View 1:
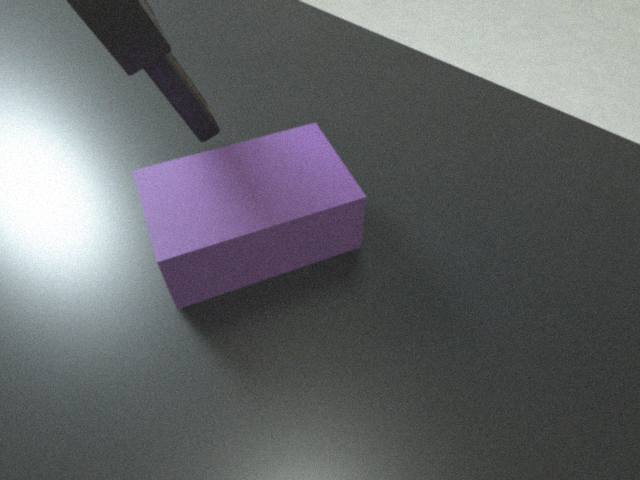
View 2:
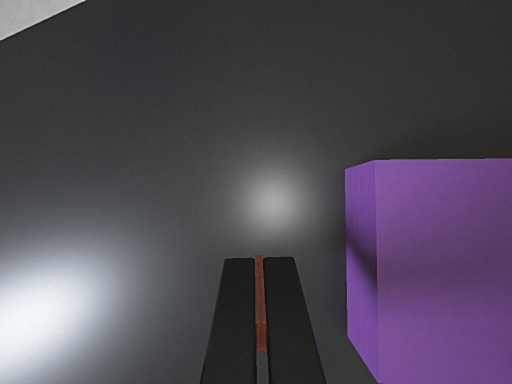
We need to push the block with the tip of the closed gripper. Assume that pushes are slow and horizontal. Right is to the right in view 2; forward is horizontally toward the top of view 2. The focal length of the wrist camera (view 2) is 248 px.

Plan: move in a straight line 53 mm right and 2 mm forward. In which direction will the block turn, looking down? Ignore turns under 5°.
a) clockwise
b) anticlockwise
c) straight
c

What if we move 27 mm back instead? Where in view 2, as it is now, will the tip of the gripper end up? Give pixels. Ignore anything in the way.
(259, 334)

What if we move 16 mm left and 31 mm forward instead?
(219, 189)
